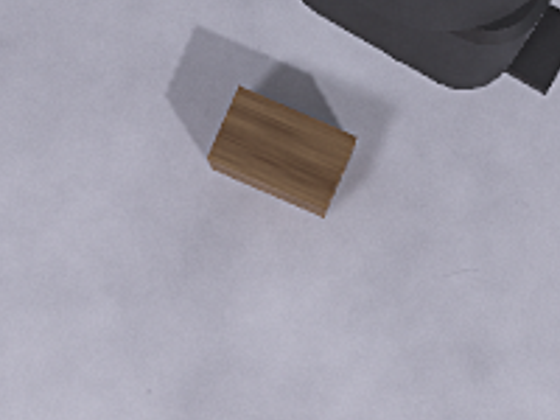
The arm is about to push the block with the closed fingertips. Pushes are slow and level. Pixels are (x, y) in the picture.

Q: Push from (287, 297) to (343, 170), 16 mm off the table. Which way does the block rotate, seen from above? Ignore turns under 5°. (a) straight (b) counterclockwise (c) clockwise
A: b
